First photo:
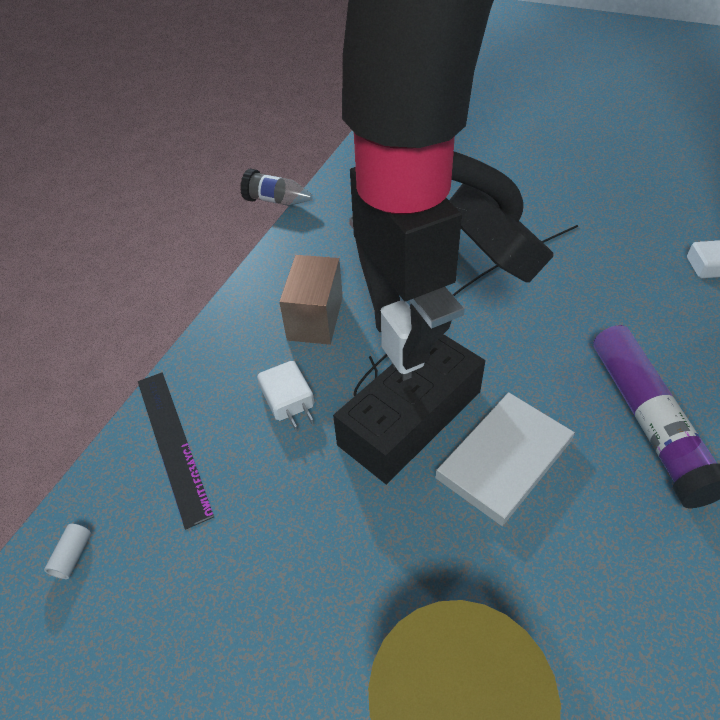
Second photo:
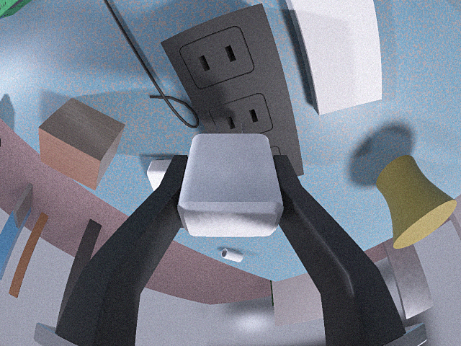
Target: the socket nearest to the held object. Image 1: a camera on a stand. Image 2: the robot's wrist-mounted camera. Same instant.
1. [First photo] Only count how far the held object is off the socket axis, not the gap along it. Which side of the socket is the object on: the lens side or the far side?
the far side
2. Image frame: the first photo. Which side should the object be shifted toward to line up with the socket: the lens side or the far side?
the lens side
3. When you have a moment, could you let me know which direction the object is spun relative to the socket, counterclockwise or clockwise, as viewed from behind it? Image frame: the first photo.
Clockwise
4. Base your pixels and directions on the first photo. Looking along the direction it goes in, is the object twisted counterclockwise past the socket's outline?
No.
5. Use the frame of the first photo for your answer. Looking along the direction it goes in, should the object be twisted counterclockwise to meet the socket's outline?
Yes.
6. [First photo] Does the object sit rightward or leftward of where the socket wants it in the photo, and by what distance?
Leftward, 4.2 mm
